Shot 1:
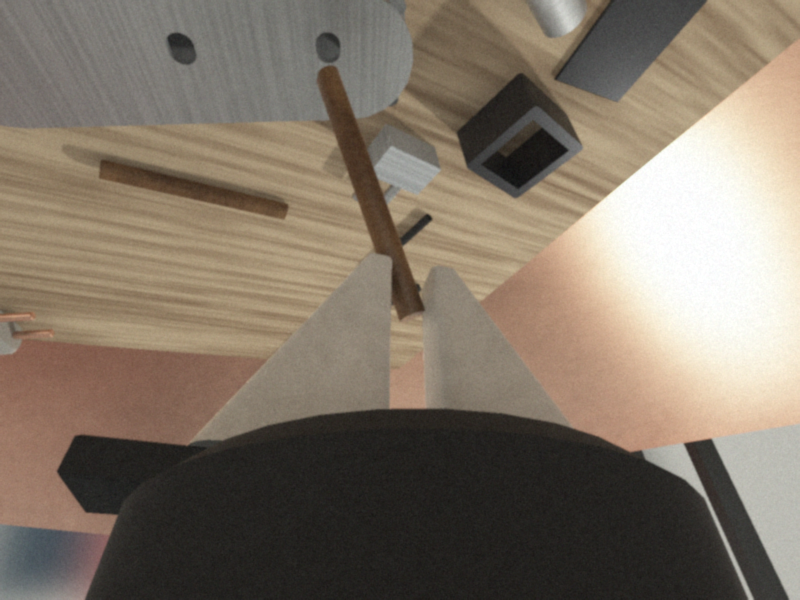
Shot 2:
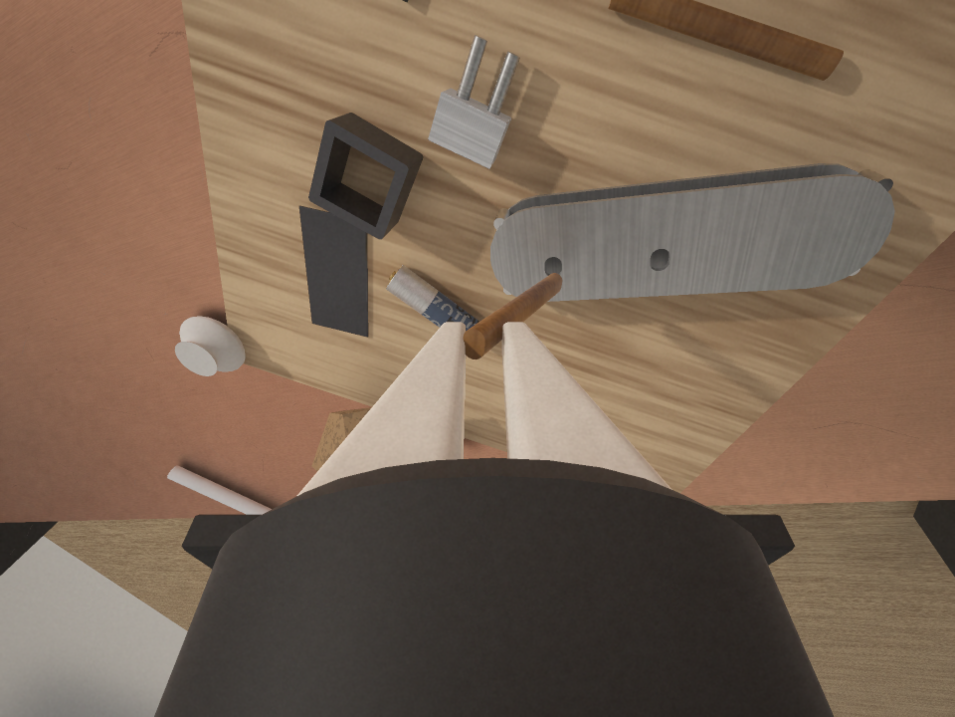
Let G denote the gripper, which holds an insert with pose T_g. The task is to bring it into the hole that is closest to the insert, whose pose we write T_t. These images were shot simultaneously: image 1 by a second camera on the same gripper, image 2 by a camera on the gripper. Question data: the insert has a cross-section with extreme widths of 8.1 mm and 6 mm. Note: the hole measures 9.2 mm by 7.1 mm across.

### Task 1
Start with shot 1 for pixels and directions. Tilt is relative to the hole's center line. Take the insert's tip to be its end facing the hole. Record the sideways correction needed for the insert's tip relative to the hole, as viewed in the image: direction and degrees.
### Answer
Right, 11°
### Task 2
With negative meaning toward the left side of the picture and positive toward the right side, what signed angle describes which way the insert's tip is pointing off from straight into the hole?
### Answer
-11°
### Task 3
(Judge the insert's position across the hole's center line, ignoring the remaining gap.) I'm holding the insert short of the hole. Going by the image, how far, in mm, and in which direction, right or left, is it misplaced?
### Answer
1 mm, left
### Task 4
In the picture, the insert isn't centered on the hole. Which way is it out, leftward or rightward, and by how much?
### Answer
Leftward, 1 mm
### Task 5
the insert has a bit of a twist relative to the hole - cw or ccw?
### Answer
cw
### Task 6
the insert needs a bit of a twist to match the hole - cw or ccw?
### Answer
ccw
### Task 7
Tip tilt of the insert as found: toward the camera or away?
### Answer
As found, the tip is tilted 16° toward the camera.
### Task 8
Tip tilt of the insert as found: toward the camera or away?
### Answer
As found, the tip is tilted 16° toward the camera.
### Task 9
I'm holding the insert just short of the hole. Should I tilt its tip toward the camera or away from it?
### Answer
Away from the camera.
